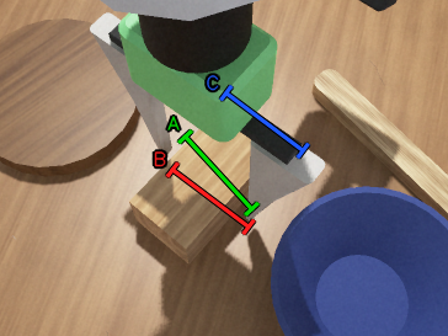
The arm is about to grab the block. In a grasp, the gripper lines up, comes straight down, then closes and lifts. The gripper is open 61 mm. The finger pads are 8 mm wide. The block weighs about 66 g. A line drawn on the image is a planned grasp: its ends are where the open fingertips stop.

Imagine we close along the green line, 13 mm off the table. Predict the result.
It's held firmly, and lifts cleanly.
